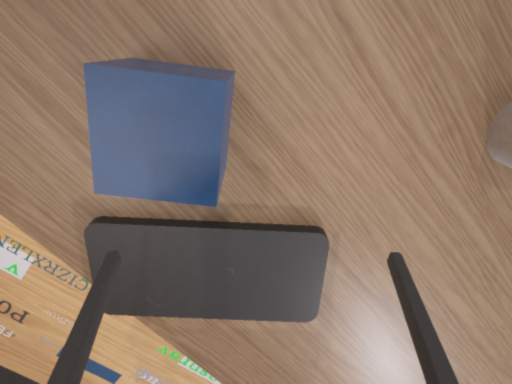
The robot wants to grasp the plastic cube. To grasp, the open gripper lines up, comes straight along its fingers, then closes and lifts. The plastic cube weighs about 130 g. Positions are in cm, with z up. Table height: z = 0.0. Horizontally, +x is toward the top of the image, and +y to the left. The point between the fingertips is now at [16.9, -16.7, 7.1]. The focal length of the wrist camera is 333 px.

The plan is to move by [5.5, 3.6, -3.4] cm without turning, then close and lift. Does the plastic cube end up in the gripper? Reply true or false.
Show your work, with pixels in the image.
Open fingertips: [44, 100] and [296, 101]
Their height above the table: 3.6 cm
Way in: clear.
The fingers overlap it by 1.9 cm from their tips.
Width at the pads: 5.4 cm
Once gripped, the pads press on it about 5° from head-on.
Weight: about 130 g
Center of mass: [171, 126]
The pads can hold that.
Answer: true
